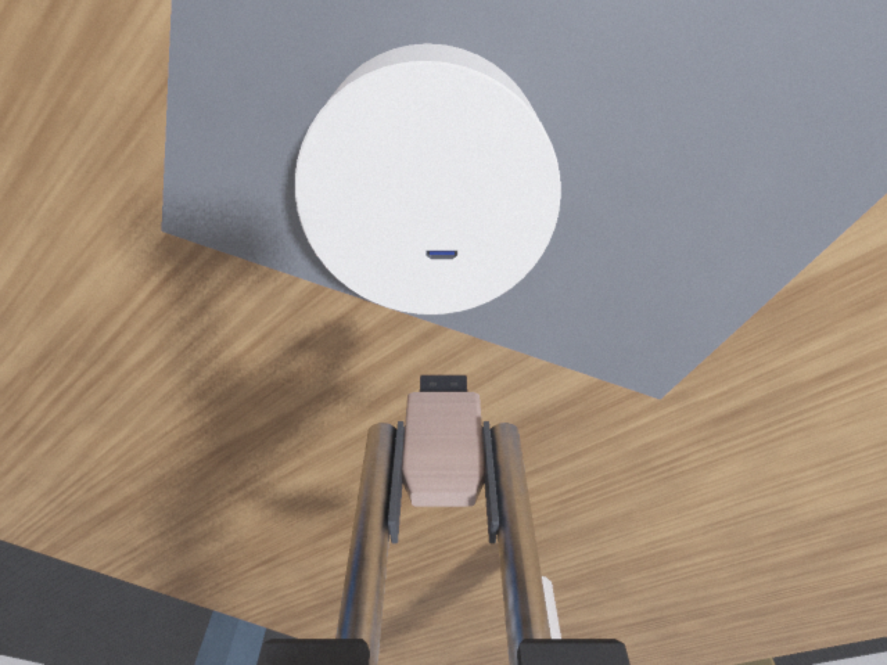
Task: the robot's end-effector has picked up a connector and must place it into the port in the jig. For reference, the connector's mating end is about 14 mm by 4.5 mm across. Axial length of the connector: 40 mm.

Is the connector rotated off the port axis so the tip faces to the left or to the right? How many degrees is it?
0°

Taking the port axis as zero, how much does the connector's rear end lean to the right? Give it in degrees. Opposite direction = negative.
0

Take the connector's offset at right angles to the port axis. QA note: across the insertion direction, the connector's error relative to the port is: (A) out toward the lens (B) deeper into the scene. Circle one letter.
A

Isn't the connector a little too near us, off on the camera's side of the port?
Yes
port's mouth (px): (441, 254)
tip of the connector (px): (443, 379)
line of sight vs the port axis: 30°
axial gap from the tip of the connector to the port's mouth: 81.2 mm
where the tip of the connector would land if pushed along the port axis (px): (443, 247)
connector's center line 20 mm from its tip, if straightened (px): (443, 431)
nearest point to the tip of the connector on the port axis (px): (441, 387)
